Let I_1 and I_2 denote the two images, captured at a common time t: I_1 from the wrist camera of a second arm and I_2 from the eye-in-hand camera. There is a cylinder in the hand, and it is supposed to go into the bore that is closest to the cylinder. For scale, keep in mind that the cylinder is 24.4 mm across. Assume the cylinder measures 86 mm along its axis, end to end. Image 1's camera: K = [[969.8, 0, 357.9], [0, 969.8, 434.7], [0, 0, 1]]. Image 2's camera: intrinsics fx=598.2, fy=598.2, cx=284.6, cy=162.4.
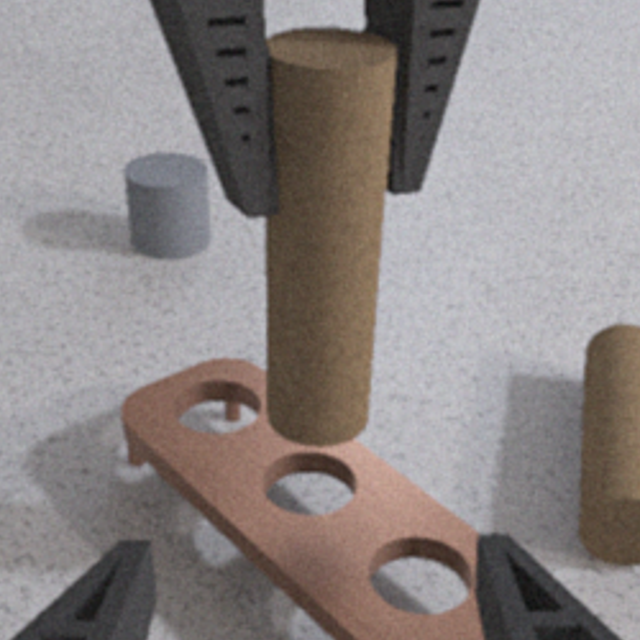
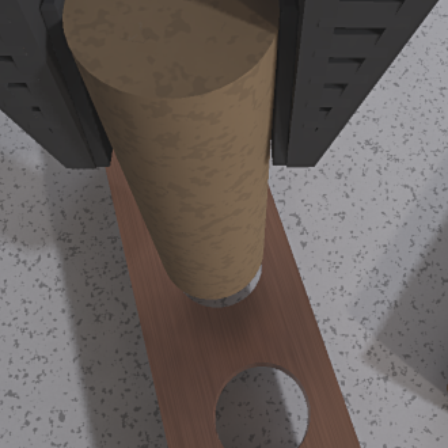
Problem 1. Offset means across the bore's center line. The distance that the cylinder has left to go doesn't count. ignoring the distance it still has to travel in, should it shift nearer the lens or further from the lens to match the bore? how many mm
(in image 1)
further from the lens, 3.8 mm

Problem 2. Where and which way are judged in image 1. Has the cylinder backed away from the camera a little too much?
No

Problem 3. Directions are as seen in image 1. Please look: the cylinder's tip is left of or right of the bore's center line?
Right

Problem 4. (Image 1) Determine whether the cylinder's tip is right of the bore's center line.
Yes
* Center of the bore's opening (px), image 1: [309, 482]
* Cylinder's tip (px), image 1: [318, 414]
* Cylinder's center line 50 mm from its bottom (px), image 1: [324, 224]
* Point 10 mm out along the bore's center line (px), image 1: [310, 452]
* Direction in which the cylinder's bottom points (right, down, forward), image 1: [-0.05, 0.78, 0.63]
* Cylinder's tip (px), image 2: [212, 249]
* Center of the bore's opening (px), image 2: [218, 263]
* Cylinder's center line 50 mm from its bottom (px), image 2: [196, 153]
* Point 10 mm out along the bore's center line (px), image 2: [216, 252]
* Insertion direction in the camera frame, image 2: [-0.05, 0.45, 0.89]
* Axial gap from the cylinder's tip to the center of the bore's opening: 25.2 mm
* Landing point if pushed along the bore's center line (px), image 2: [217, 278]
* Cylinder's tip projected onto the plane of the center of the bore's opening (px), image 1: [315, 492]

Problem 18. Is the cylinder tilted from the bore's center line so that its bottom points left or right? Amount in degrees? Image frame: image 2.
0°
